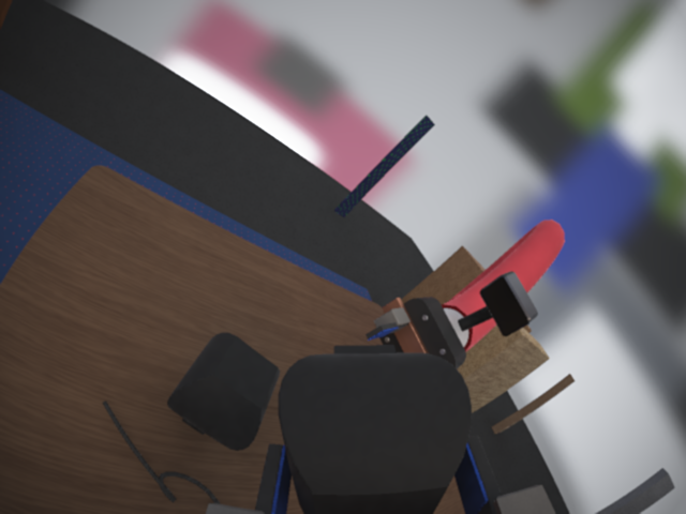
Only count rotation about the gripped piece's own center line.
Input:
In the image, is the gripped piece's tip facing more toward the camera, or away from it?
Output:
away
